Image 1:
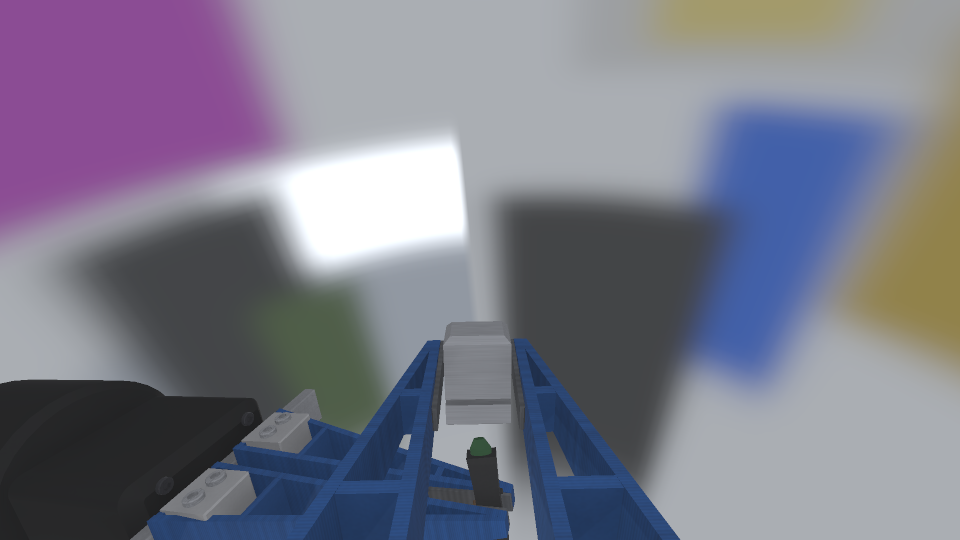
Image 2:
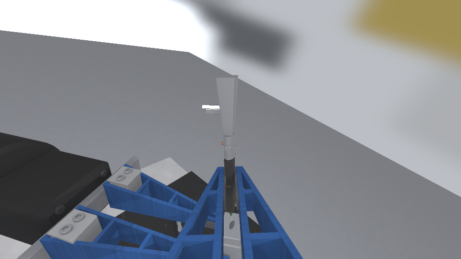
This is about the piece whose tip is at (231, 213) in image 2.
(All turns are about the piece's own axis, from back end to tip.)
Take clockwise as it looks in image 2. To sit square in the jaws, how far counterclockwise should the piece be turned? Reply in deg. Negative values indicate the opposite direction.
12
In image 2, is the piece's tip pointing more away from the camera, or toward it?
away
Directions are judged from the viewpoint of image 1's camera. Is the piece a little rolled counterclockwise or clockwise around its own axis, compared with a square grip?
counterclockwise
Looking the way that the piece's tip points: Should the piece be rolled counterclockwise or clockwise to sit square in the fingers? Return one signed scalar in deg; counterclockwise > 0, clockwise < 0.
12
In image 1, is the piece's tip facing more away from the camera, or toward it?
toward
